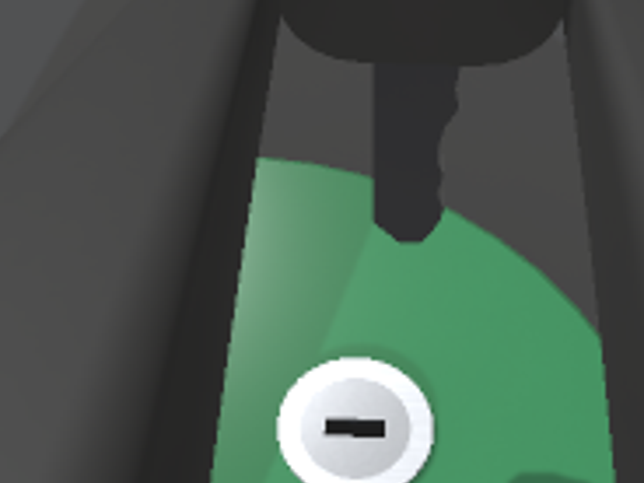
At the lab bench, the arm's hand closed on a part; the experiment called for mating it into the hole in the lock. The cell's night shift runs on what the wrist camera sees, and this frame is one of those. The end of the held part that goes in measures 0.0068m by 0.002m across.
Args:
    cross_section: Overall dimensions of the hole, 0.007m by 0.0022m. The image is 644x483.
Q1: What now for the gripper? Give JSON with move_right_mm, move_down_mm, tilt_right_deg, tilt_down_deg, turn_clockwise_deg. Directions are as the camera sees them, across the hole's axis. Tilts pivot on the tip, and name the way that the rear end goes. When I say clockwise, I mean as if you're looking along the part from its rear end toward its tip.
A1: {"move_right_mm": -6.3, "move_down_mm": 10.5, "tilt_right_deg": -1, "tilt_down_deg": 15, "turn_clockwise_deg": 1}
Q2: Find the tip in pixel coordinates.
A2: [410, 234]
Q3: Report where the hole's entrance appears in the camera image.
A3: [355, 427]
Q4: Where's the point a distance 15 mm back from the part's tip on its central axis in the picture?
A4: [415, 122]
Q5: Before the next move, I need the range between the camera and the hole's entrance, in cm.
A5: 12.9 cm
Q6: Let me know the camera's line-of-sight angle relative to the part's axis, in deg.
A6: 37
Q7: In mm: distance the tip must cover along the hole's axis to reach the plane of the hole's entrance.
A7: Hard to tell when looking along the axis: about 29 to 43 mm. A side view would help.
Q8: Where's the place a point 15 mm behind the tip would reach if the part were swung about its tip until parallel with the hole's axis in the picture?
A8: [410, 162]
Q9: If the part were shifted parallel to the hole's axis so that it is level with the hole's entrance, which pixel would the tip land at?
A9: [410, 346]
